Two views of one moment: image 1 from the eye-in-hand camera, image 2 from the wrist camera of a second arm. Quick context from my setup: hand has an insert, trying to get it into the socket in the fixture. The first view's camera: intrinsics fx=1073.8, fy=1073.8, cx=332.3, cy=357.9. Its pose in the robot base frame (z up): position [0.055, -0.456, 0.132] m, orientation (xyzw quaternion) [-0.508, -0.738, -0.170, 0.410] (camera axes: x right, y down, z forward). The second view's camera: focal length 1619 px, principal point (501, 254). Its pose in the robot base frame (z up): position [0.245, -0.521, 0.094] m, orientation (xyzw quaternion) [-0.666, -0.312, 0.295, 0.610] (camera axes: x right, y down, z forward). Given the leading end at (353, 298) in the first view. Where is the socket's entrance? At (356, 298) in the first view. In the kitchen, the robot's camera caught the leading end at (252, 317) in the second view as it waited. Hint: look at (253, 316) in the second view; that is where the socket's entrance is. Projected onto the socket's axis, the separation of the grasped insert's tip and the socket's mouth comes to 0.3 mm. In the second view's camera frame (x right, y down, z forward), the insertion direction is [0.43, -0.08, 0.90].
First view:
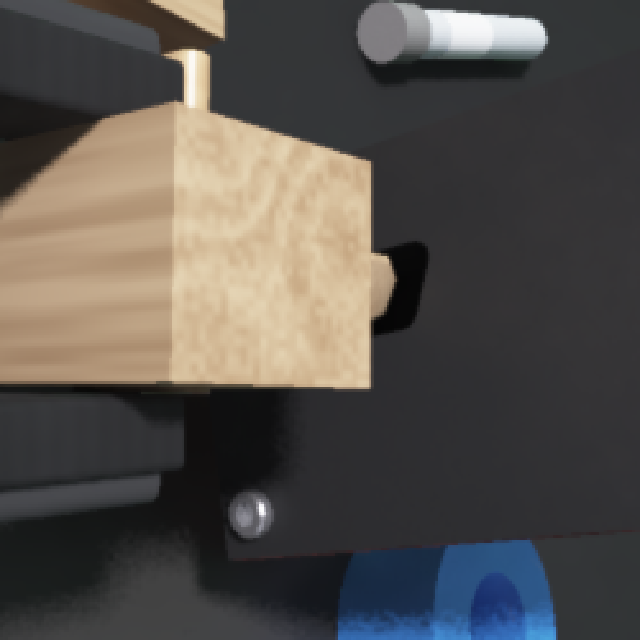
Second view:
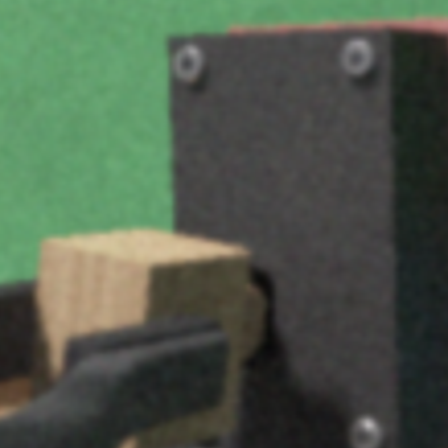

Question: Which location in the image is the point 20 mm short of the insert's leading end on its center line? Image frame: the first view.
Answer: (235, 282)
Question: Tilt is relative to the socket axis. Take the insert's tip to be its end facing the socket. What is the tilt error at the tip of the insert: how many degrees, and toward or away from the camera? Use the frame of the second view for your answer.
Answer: 2° toward the camera
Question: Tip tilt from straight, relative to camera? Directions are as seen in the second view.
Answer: 2° toward the camera.
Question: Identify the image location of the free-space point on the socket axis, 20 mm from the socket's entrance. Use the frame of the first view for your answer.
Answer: (239, 290)
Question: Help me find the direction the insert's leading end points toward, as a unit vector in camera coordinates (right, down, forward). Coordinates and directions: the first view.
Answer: [0.62, 0.04, 0.78]
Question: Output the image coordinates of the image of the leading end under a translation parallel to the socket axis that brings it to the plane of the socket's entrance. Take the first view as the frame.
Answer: (355, 298)
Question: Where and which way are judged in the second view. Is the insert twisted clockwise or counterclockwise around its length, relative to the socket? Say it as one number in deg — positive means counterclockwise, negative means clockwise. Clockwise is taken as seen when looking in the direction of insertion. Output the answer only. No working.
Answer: -9
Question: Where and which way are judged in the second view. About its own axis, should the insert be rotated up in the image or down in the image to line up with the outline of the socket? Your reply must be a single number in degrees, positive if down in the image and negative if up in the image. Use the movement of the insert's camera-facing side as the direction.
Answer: -9
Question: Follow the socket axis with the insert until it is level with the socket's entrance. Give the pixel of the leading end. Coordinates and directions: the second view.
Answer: (253, 317)
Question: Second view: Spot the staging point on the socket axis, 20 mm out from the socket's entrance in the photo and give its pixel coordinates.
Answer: (186, 329)
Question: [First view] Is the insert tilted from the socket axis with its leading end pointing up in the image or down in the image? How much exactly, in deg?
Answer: 2 degrees down
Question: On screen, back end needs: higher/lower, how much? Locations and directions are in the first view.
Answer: Lower, 2°
